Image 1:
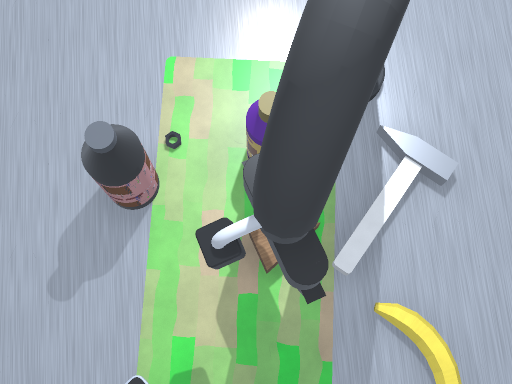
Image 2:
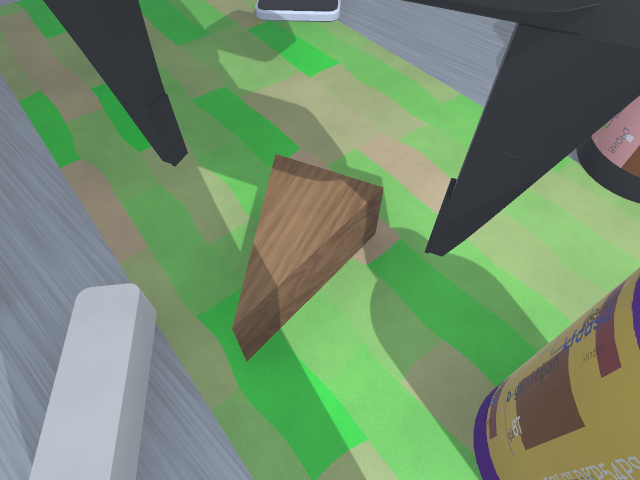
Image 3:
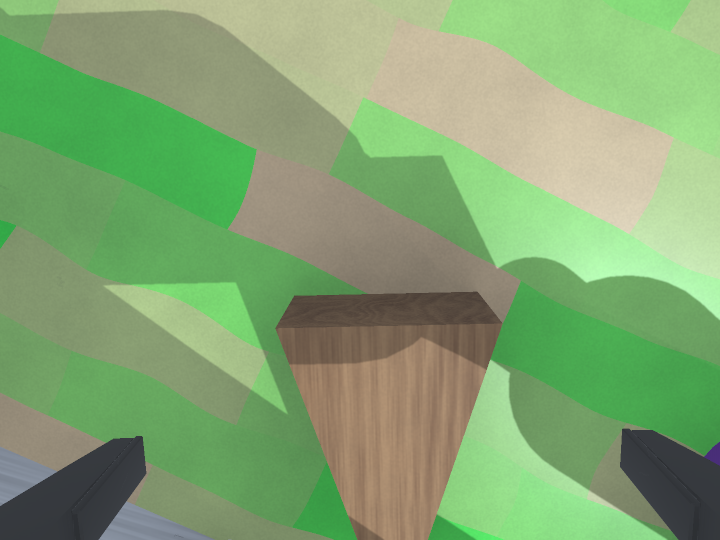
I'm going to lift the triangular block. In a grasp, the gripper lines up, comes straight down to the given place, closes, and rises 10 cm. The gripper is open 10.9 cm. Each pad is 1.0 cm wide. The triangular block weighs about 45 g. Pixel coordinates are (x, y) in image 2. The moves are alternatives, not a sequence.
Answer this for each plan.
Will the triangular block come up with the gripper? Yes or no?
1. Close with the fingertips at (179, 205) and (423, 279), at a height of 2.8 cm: Yes
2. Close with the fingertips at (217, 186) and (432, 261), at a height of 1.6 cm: Yes
